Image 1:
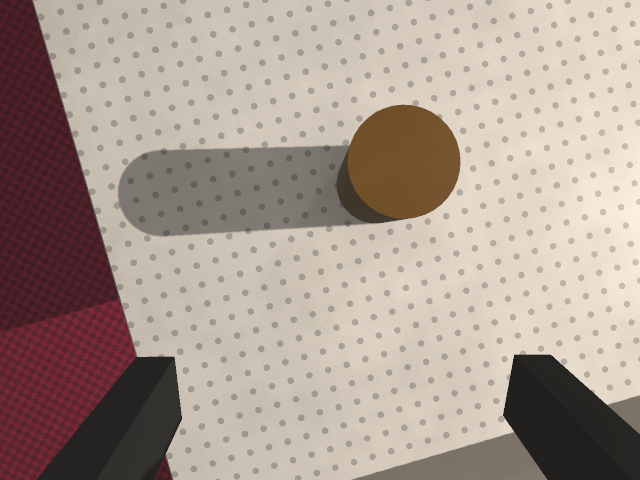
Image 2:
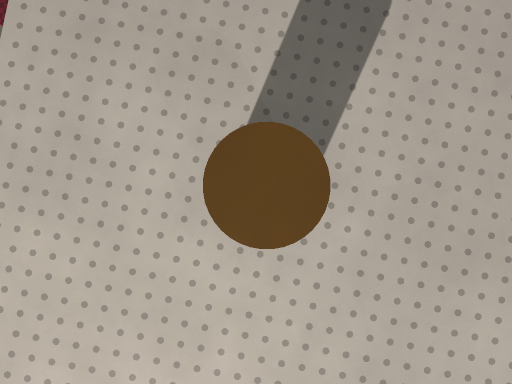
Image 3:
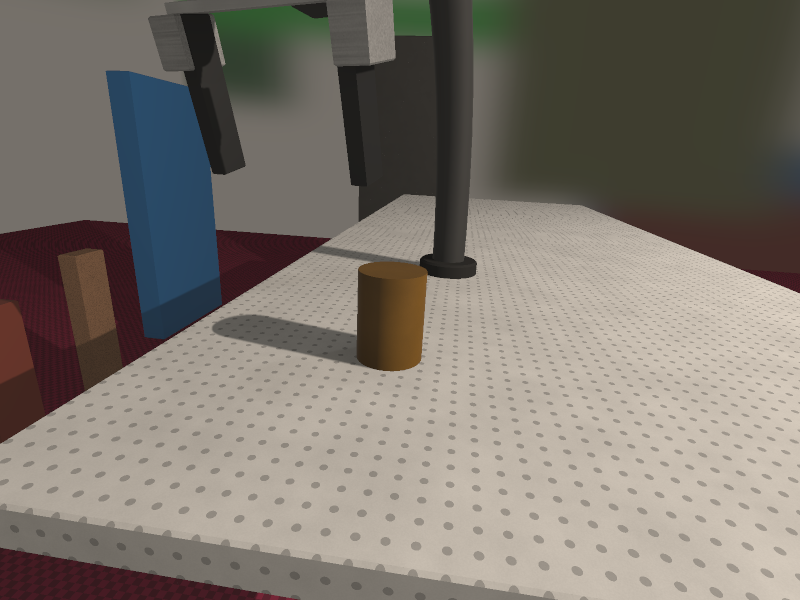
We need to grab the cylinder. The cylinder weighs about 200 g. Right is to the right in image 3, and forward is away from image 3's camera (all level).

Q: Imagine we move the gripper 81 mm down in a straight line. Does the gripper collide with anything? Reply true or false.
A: false
